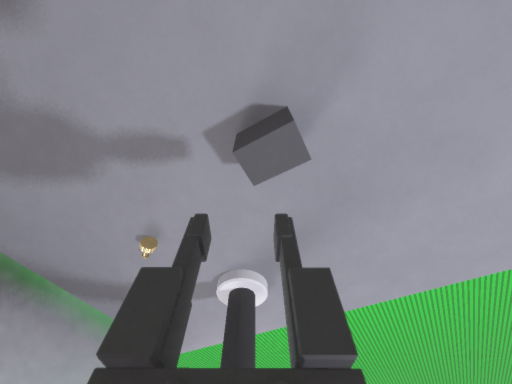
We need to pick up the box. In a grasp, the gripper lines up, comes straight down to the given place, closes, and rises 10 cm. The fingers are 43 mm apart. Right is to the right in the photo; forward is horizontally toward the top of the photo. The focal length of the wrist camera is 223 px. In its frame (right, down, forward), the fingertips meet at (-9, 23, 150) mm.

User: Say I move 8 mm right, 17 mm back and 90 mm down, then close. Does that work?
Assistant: No.

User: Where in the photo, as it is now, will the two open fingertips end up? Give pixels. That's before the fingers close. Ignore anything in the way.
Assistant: (234, 180) and (275, 180)

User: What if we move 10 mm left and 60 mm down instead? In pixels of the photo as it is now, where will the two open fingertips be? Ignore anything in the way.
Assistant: (210, 181) and (258, 181)

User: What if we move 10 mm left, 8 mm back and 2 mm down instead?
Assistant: (197, 233) and (258, 233)

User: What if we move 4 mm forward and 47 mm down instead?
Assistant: (219, 185) and (270, 185)

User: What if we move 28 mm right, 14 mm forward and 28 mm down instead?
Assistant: (252, 187) and (310, 187)

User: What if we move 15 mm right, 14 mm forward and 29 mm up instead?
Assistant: (225, 243) and (307, 244)

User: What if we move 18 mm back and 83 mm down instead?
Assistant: (226, 185) and (268, 185)

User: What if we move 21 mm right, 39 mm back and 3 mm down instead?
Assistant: (243, 262) and (298, 262)

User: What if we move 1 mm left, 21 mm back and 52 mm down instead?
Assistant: (221, 205) and (268, 205)
